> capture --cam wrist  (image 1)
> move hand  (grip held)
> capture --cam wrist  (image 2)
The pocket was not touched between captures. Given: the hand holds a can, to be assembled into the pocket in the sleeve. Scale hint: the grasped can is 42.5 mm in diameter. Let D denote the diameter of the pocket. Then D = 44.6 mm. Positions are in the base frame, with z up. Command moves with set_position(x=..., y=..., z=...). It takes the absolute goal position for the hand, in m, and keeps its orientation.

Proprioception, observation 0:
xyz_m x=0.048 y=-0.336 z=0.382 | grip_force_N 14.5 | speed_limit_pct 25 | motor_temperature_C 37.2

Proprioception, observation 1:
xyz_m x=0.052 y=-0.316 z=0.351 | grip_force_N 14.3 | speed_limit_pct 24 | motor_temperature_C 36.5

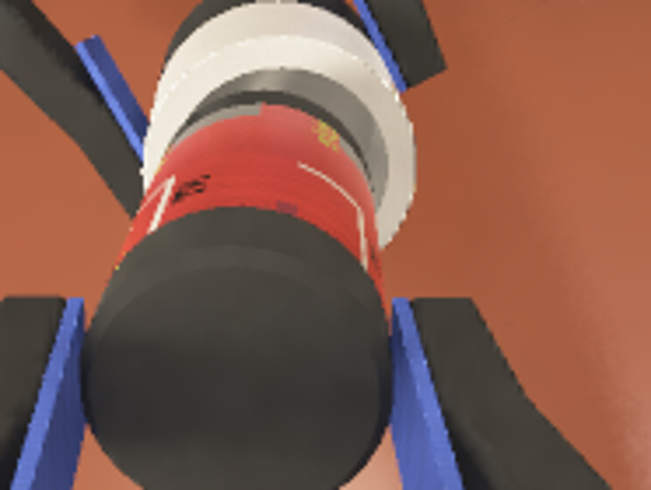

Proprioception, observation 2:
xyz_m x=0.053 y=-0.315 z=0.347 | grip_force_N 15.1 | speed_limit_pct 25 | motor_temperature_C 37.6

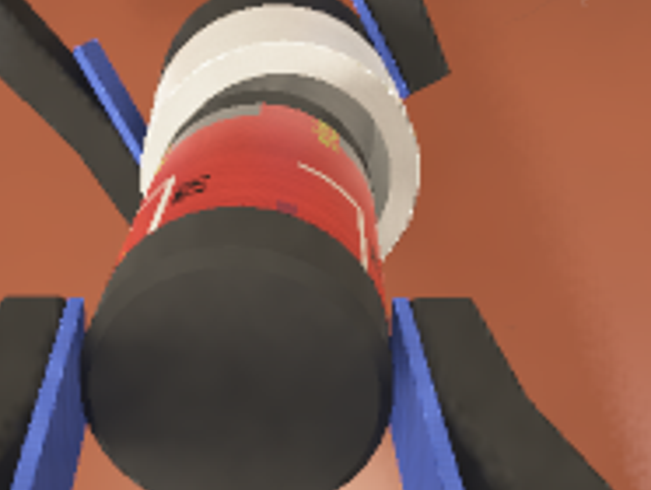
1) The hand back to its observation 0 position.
set_position(x=0.048, y=-0.336, z=0.382)
